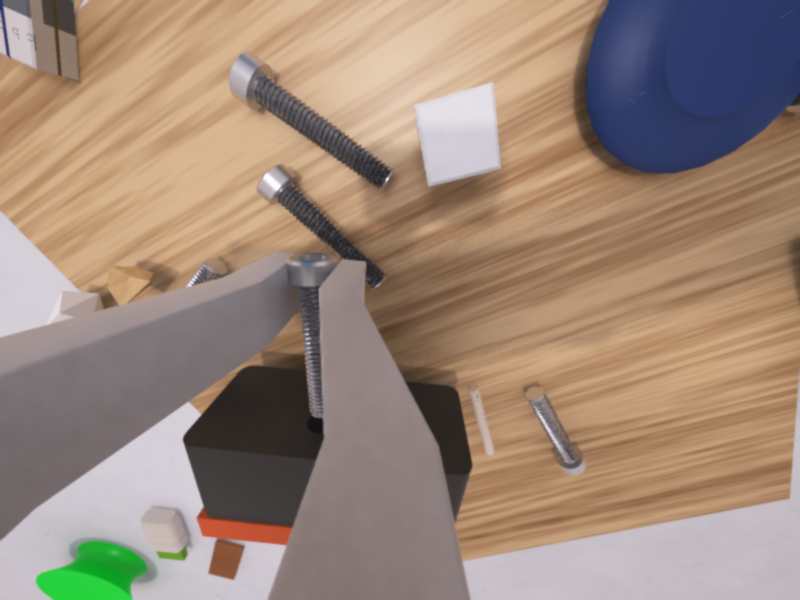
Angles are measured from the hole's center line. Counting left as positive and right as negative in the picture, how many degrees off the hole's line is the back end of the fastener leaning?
2°
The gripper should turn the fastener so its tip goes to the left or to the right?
So the tip goes to the left.
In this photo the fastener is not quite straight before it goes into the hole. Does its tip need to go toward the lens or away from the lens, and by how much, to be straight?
Away from the lens, 4°
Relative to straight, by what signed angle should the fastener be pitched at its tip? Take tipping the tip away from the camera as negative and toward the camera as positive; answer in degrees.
-4°
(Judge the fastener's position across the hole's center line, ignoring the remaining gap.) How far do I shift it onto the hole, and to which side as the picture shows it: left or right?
0.7 mm to the left
